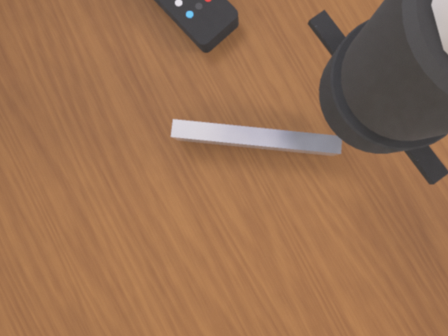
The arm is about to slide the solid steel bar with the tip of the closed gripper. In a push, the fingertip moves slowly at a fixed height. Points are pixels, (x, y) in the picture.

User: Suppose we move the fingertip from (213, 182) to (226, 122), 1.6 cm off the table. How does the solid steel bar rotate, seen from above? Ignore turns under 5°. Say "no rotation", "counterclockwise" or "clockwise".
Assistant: clockwise
